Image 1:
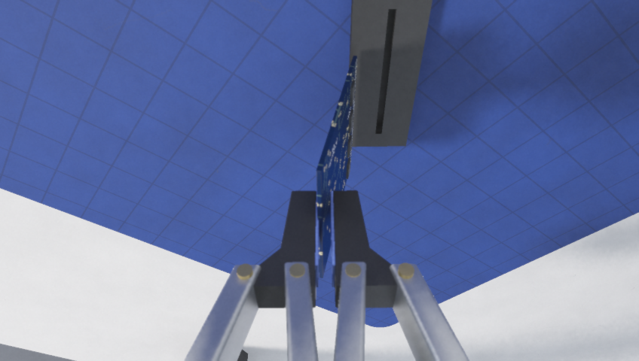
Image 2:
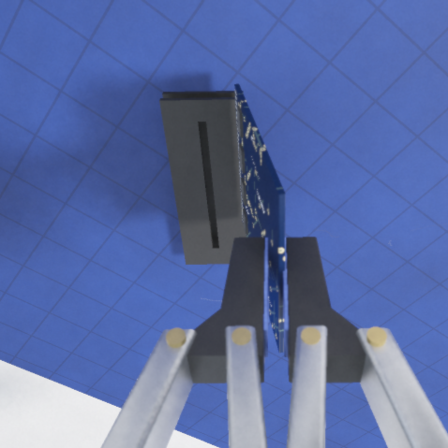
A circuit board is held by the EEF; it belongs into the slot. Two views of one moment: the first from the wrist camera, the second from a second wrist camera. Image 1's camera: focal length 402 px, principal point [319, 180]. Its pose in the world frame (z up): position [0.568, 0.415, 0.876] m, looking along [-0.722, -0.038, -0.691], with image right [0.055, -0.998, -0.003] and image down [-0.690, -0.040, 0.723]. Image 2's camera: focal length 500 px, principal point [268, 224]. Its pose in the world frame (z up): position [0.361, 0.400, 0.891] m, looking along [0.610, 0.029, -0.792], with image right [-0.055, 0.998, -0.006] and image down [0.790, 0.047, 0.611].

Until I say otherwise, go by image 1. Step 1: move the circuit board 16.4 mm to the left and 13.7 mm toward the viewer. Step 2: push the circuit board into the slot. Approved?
No. That move goes the wrong way. Tilt the circuit board's back end 12 degrees to the right and 3 degrees away from the viewer, pivoting on its leading end. Shift the circuit board 16.4 mm to the right and 13.7 mm toward the viewer. Then slide it straight in.
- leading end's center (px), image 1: [352, 115]
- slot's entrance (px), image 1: [384, 79]
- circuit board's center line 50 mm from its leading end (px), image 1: [330, 194]
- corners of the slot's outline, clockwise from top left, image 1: [388, 9], [396, 9], [381, 133], [375, 133]
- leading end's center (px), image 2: [240, 159]
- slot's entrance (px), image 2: [209, 190]
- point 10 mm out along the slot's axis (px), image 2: [207, 205]
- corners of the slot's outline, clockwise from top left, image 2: [197, 121], [206, 121], [219, 248], [212, 248]
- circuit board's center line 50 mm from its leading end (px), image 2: [268, 242]
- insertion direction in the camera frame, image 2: [0.01, -0.61, 0.79]
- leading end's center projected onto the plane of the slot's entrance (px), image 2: [241, 154]
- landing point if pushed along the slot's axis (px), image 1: [351, 110]
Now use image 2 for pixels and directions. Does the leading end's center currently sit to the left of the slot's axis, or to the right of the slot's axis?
right
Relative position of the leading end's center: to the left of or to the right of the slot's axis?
right
